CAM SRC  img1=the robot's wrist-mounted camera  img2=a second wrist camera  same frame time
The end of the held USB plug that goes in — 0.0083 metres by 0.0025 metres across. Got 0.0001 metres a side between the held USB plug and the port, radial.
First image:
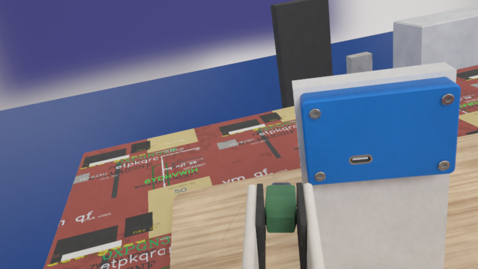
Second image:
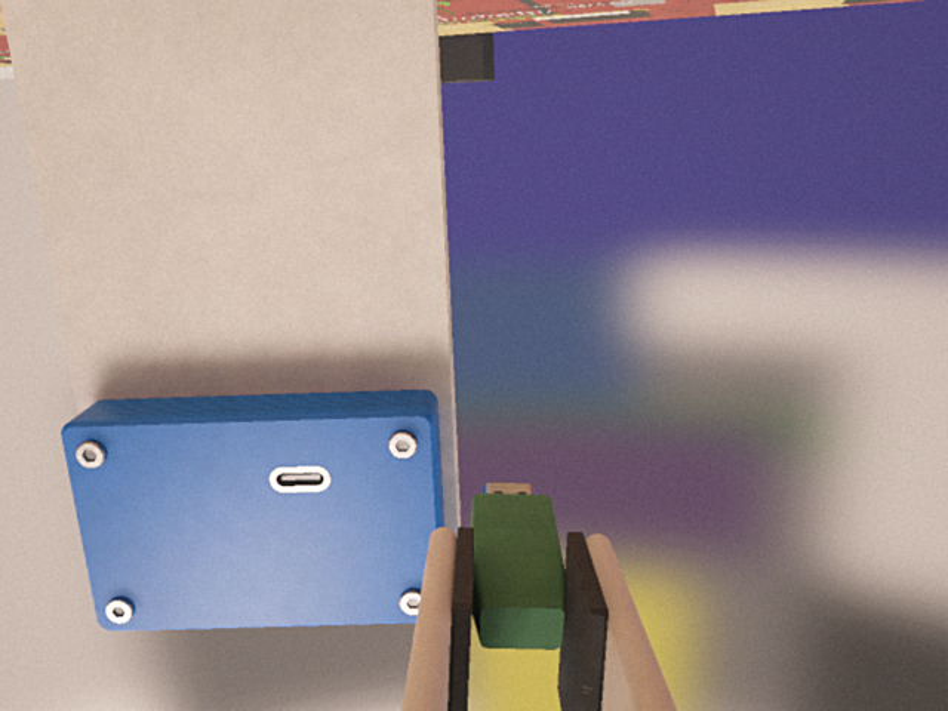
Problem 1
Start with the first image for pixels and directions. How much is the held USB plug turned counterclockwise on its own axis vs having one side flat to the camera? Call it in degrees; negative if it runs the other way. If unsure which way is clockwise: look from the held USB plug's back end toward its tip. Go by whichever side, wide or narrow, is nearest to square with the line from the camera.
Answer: +2
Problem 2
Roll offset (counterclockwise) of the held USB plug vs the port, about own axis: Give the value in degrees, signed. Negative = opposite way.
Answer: -4
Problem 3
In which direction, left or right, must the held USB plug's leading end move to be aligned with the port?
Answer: Right
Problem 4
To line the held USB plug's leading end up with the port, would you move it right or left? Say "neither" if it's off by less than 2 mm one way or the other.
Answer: Right
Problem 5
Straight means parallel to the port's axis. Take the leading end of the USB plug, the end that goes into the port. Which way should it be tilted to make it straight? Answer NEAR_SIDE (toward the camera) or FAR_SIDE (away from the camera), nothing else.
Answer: NEAR_SIDE
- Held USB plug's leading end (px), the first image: (281, 184)
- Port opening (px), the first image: (360, 159)
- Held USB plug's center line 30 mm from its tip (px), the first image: (280, 222)
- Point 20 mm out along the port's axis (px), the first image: (370, 183)
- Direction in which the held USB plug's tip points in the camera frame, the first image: [0.11, -0.32, 0.94]
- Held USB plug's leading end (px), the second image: (508, 489)
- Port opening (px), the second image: (300, 479)
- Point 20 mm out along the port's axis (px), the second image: (270, 538)
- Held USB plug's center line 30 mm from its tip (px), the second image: (520, 618)
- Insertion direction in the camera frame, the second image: [0.01, -0.28, 0.96]
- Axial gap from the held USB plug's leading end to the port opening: 11.3 mm
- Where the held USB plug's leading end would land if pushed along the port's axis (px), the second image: (506, 459)
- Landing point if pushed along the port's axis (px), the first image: (280, 171)
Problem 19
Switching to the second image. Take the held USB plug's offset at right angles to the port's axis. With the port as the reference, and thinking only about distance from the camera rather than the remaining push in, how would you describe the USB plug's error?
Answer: Closer to the camera than the target
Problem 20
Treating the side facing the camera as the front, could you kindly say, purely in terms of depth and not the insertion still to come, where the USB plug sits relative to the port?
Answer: In front of it
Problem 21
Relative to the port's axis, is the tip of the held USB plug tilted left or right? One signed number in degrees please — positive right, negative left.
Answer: -2
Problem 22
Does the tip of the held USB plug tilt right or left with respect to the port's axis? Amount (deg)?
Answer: Left, 2 degrees
